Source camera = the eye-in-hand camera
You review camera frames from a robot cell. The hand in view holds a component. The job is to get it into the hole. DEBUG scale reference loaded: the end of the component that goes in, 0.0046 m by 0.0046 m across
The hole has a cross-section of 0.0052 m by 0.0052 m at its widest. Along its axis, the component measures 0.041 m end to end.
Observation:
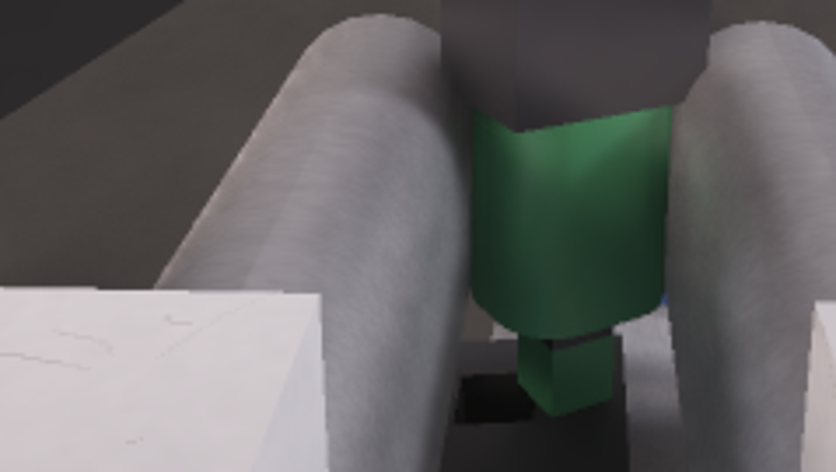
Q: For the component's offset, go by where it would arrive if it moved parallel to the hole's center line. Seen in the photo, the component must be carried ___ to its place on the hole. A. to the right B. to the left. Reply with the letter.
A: B

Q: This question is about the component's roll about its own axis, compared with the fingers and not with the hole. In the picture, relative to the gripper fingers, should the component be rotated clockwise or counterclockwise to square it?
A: It should be rotated clockwise.

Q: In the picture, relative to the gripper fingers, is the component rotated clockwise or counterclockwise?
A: It's rotated counterclockwise.

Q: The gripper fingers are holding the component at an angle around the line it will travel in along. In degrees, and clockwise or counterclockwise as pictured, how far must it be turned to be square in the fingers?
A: 31 degrees, clockwise

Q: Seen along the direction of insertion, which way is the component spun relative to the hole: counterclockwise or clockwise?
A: It's spun counterclockwise.

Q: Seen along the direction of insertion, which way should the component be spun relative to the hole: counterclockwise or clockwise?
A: It should be spun clockwise.

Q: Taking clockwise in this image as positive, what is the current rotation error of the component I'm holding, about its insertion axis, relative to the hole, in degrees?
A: -31°

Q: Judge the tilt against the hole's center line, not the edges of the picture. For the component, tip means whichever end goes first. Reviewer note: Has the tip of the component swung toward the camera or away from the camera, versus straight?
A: The tip has swung 4° toward the camera.

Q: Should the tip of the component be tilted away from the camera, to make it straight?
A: Yes

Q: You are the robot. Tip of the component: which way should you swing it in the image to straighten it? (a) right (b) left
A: a

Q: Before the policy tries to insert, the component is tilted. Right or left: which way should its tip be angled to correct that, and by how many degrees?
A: Right, 5 degrees

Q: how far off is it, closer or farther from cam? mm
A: closer, 0.7 mm
